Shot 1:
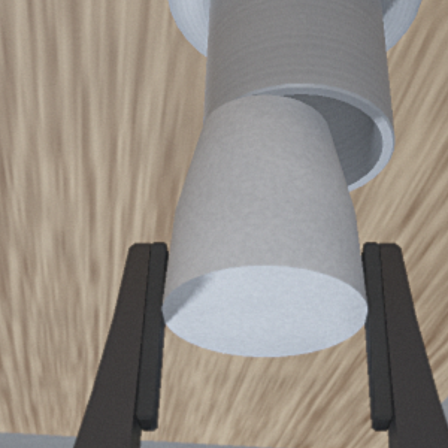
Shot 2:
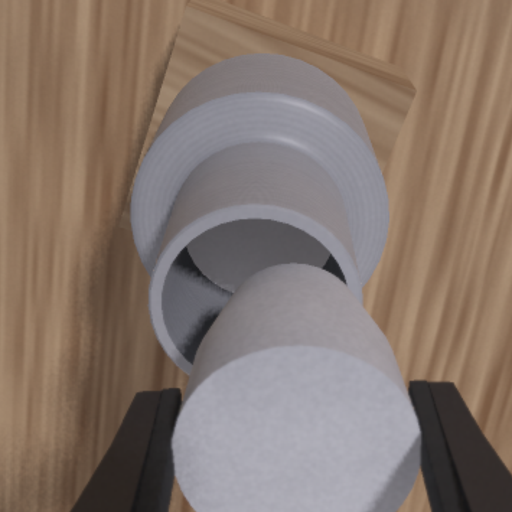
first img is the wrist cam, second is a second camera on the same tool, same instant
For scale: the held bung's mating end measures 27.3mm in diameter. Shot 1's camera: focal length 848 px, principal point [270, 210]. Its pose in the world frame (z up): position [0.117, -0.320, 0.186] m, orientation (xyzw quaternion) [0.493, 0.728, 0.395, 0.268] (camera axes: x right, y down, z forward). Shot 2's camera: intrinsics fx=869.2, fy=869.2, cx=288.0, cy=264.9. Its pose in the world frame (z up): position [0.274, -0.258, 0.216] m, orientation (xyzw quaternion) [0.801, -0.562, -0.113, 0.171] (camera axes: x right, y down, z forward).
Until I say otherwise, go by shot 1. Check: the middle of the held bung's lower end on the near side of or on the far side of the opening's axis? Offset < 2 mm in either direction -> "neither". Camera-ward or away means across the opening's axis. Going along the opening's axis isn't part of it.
near side
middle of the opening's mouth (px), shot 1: [298, 149]
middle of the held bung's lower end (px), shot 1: [265, 137]
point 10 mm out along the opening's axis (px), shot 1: [299, 200]
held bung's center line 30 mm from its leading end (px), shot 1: [264, 303]
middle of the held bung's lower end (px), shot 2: [292, 327]
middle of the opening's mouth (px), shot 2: [255, 306]
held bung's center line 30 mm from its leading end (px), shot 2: [296, 445]
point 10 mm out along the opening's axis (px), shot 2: [253, 338]
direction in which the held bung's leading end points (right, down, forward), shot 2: [-0.01, -0.40, 0.92]
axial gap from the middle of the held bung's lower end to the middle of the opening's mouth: 0.1 mm
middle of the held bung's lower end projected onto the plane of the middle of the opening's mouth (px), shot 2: [292, 326]
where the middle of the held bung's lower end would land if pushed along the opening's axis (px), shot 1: [265, 136]
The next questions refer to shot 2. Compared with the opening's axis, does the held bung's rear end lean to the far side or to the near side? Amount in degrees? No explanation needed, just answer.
0°
